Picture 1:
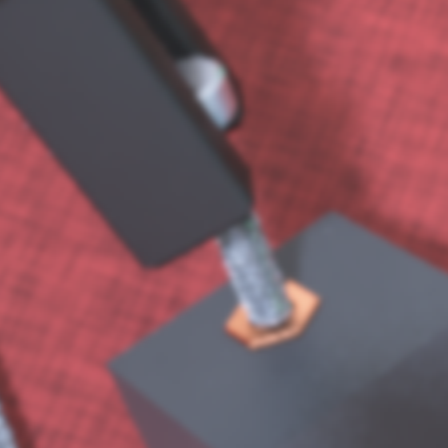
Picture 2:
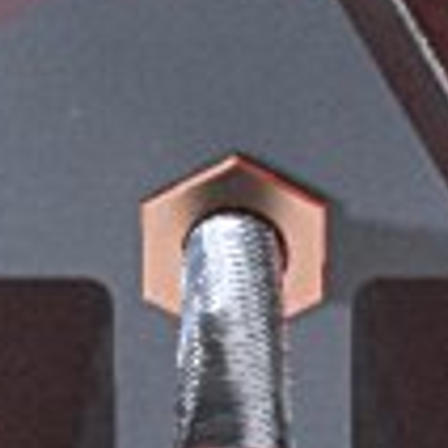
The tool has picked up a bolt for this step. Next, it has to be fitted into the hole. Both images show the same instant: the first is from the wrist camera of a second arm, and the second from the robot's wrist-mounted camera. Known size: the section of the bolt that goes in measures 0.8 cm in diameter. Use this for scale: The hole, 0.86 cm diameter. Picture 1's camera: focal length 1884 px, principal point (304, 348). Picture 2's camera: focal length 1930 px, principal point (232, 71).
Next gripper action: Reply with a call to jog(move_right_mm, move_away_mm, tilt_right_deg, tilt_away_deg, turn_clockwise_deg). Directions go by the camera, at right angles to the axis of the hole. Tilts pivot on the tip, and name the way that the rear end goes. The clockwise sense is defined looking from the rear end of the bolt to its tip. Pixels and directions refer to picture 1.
jog(0.0, 0.2, 0, 0, 0)
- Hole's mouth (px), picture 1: (271, 312)
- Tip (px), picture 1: (271, 312)
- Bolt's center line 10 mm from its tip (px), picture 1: (251, 265)
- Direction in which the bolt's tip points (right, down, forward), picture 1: [0.31, 0.76, 0.58]
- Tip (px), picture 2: (232, 256)
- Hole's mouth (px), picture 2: (235, 255)
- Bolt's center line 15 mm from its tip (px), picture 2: (232, 351)
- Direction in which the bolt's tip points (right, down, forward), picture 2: [0.00, -0.37, 0.93]
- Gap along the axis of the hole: 0 mm
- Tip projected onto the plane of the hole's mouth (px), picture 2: (232, 255)
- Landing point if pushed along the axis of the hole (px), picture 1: (271, 312)
